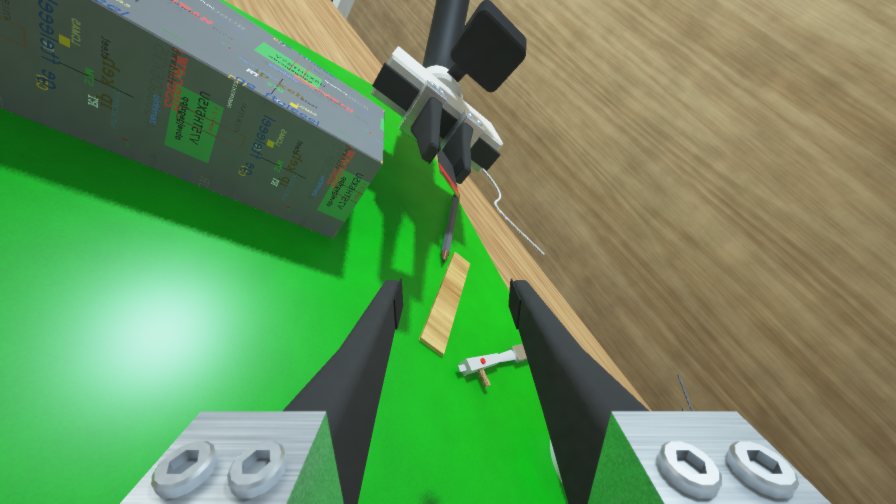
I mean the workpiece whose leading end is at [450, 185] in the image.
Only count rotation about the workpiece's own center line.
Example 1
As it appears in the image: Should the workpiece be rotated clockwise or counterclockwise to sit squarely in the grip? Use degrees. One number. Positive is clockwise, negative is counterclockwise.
-20

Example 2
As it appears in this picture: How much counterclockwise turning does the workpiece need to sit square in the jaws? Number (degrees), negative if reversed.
20

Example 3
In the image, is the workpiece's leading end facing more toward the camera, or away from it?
Toward

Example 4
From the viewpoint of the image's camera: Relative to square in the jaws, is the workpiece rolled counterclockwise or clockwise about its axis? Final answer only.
Clockwise

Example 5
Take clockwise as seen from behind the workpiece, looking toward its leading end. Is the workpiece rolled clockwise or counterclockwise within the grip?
Counterclockwise
